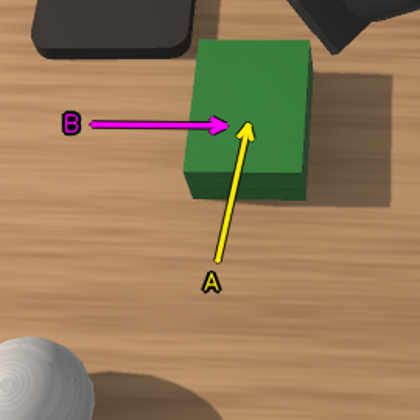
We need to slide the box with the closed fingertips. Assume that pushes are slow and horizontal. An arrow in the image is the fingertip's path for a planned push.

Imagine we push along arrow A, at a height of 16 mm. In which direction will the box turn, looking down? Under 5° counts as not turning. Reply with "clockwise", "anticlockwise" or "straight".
straight
